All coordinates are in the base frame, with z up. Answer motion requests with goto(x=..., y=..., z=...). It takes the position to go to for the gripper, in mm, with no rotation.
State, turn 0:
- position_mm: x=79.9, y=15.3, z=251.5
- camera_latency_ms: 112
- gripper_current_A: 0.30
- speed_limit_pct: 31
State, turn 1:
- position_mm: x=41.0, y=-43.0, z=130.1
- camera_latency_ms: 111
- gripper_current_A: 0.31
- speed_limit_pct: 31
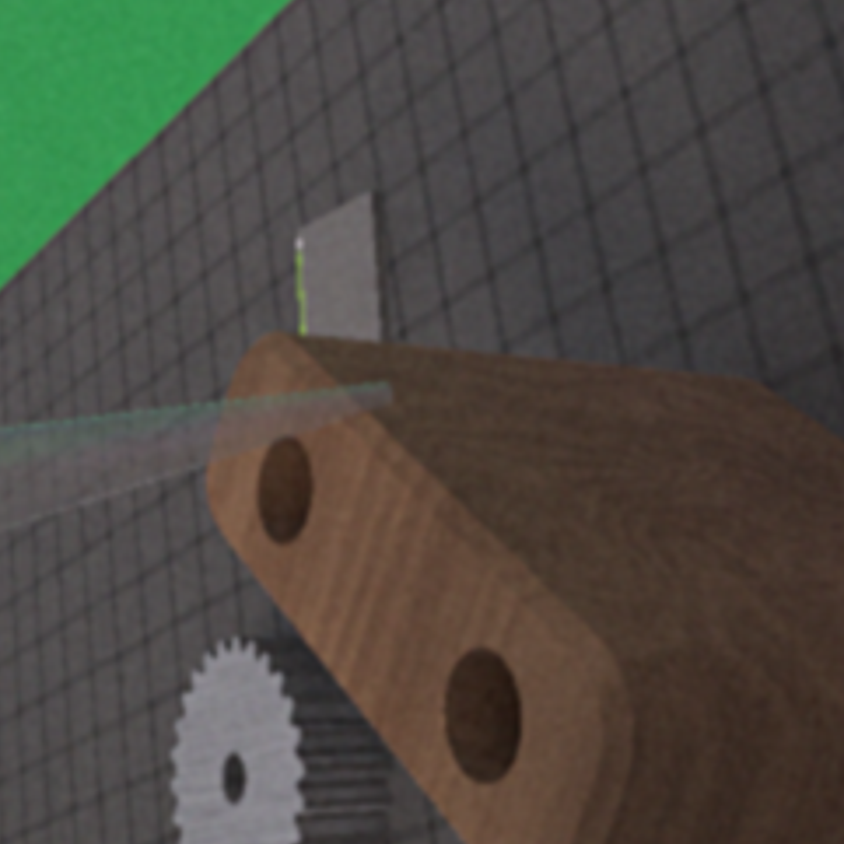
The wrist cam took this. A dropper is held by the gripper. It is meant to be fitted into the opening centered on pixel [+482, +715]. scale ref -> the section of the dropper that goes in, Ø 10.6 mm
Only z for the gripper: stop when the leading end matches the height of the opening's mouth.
goto(x=41.0, y=-43.0, z=128.4)
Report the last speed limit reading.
31%
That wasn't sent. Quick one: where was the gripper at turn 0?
x=79.9, y=15.3, z=251.5
